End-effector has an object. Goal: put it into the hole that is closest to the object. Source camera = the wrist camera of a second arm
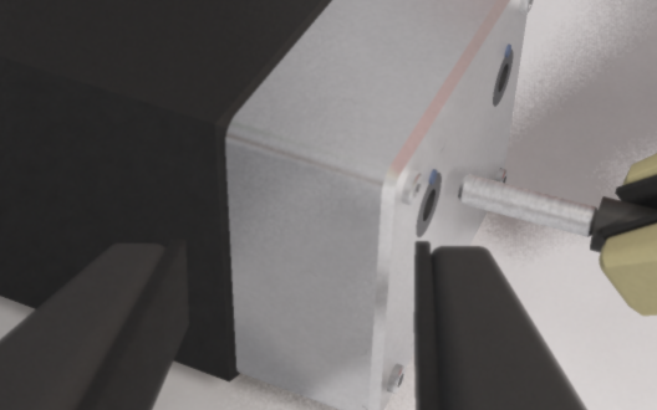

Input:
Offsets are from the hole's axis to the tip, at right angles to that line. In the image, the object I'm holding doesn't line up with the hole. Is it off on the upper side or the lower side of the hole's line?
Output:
upper
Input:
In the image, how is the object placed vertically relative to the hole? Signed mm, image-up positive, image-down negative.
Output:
+3 mm
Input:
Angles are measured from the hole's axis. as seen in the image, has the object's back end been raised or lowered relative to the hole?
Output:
it's been raised.
